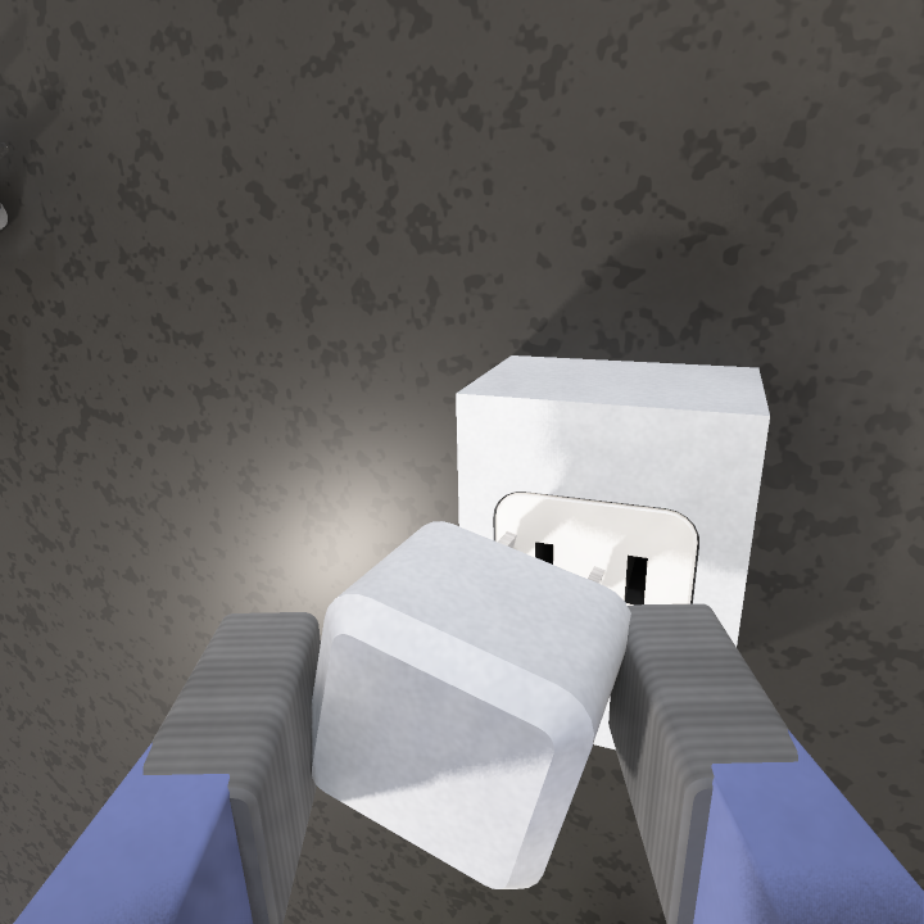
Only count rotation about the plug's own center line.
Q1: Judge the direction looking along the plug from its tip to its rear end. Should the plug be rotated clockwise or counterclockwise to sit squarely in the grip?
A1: Clockwise
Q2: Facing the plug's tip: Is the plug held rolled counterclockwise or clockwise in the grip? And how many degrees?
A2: 14.2° counterclockwise
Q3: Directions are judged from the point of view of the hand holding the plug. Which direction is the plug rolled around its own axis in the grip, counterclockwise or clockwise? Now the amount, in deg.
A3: 14.2° clockwise
